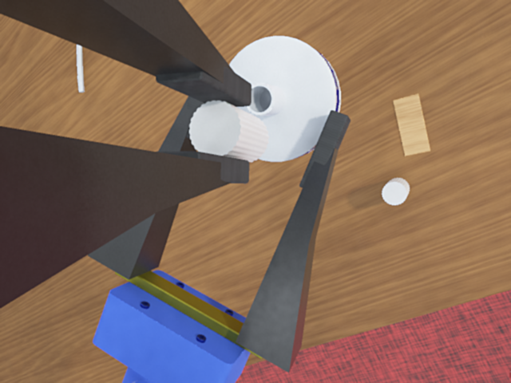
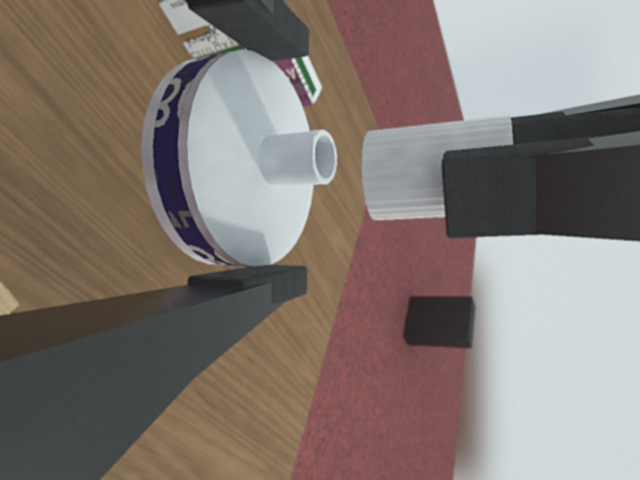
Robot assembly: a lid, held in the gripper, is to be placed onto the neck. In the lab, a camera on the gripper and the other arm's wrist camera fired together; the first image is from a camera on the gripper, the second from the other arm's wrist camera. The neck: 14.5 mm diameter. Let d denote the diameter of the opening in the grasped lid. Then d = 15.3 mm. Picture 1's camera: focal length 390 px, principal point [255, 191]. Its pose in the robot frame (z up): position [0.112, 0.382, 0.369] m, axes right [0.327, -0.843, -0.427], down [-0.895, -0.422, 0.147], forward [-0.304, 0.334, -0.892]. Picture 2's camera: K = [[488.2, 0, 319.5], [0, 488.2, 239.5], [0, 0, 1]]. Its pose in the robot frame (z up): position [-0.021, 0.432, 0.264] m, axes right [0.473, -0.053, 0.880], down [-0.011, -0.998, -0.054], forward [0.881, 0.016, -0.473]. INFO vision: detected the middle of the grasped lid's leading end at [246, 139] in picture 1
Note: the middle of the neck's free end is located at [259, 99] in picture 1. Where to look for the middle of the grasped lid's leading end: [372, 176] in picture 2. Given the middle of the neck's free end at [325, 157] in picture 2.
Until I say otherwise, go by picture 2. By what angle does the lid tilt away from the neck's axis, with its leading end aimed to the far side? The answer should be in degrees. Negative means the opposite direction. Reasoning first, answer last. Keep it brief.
If it were straight, the lid would be seen about 68° from end-on
It's seen about 78° from end-on
Its back end leans 78 - 68 = 10° to the far side, so its leading end points to the near side
Final answer: -10
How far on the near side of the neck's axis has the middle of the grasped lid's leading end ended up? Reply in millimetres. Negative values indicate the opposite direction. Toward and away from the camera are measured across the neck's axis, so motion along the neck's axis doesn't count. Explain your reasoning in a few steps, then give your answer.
Picture 2: leading end at [372, 176], neck at [325, 157]
Picture 1: leading end at [246, 139], neck at [259, 99]
Let g be the gap along the axis, d the offset away from picture 2's camera, and s the offset downward in picture 2
s ≈ 5.3 mm
In picture 2 it looks 10.3 mm out along the axis: 0.89 g + 0.46 d - 0.01 s = 10.3
In picture 1 it looks 16.4 mm across the axis (down is positive): -1.0 d + 0.1 s = 16.4
Solving: g = 19.8 mm, d = -15.9 mm
Final answer: 15.9
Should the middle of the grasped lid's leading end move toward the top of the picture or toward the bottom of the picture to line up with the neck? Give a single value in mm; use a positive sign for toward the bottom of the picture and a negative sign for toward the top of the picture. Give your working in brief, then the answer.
Leading end at [372, 176], neck at [325, 157]
Gap along the axis ≈ 20.0 mm
Pushed straight on, it lands at [296, 179]
Its miss has a component of 20.8 px toward the bottom of the picture
Scale that way ≈ 3.93 px/mm
Offset = 20.8 / 3.93 = 5.3 mm
Final answer: -5.3
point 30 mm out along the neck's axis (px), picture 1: [231, 96]
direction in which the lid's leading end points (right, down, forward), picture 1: [0.35, -0.01, 0.94]
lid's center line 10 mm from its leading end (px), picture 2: [417, 172]
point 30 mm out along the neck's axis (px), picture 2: [435, 149]
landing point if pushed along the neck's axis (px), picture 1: [263, 136]
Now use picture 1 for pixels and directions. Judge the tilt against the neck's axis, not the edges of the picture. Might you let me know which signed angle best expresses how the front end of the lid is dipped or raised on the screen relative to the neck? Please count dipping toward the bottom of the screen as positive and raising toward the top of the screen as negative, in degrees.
+10°
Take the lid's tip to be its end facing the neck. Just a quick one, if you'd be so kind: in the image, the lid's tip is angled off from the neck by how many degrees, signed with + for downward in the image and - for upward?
+10°
